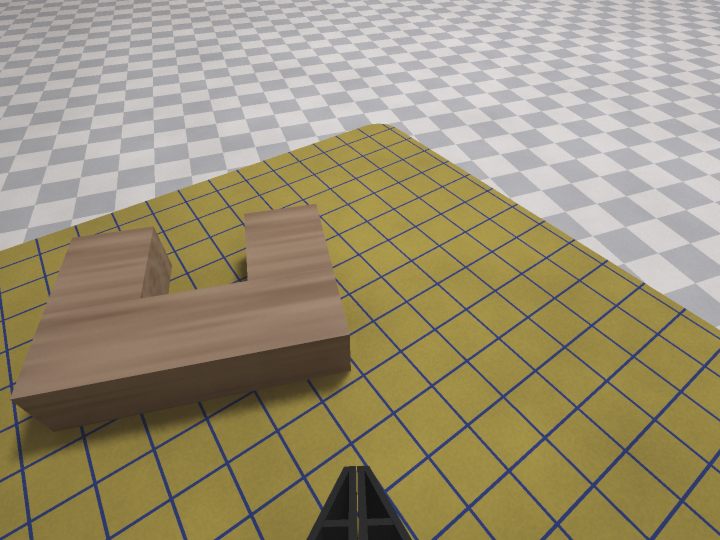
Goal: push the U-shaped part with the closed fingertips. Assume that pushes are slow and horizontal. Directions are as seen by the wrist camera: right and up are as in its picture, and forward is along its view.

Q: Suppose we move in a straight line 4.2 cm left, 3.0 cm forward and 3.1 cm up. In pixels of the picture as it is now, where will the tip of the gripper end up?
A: (213, 329)

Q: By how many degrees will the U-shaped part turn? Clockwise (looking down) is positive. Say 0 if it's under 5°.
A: 0

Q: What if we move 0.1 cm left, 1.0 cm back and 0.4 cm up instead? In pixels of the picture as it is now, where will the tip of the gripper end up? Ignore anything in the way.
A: (349, 503)
